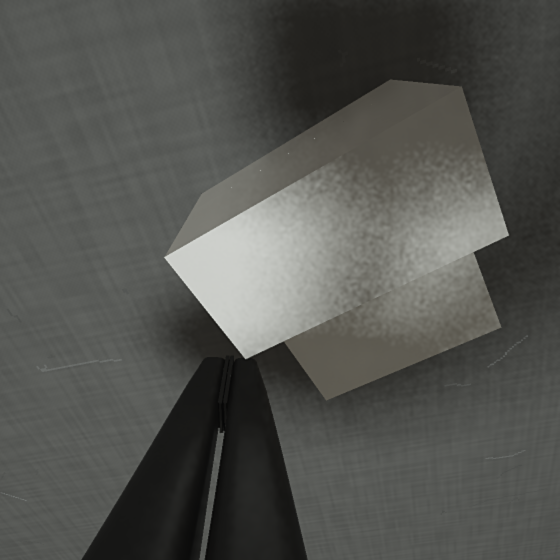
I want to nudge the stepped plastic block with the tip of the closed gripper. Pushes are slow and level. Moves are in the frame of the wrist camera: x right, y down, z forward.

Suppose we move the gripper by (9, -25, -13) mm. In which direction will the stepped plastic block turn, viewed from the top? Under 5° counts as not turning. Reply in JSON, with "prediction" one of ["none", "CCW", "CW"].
{"prediction": "CW"}

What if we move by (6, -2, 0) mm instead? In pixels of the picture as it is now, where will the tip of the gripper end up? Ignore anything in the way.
(253, 361)
